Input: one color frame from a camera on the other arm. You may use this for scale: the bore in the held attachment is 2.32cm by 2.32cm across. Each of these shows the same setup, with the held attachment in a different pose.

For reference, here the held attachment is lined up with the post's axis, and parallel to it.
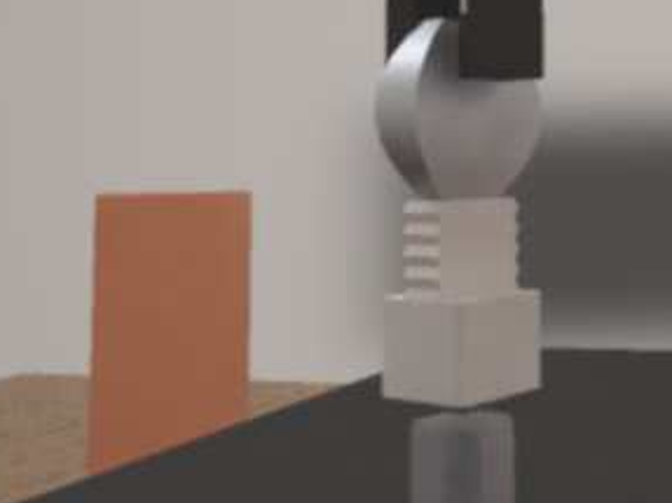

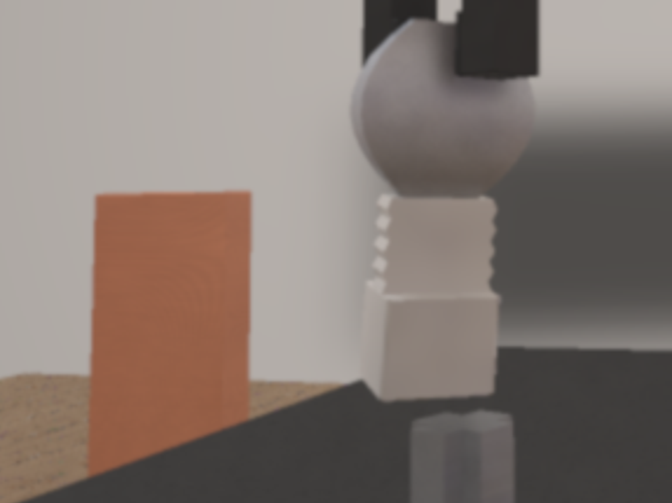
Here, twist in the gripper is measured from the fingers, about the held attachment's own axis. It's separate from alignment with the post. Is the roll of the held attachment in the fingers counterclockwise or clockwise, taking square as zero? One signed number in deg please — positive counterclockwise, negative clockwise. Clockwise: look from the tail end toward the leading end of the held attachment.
-28.9
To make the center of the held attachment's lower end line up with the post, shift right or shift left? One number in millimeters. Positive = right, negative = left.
9
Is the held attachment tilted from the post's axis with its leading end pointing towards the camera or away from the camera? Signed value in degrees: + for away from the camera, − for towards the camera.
3.6
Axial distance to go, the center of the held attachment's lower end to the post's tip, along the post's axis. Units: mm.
8 mm

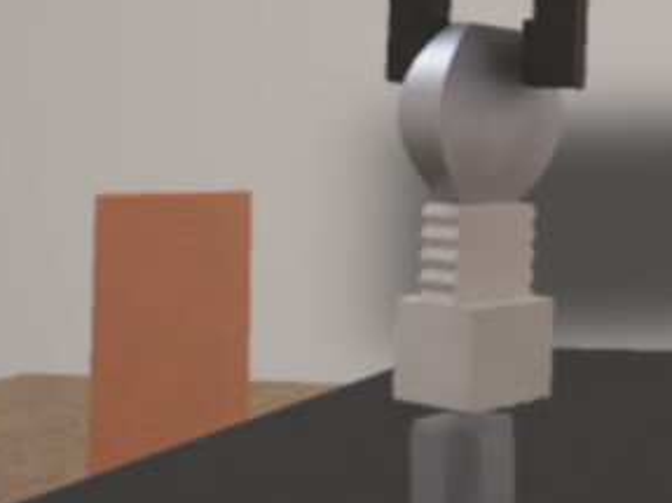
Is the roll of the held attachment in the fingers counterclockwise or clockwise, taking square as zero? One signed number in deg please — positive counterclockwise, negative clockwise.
-28.9
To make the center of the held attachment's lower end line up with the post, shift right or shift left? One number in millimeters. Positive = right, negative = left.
-2
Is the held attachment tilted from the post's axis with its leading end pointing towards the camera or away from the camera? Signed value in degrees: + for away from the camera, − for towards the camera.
0.8
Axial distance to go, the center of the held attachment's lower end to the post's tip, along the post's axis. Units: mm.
6 mm
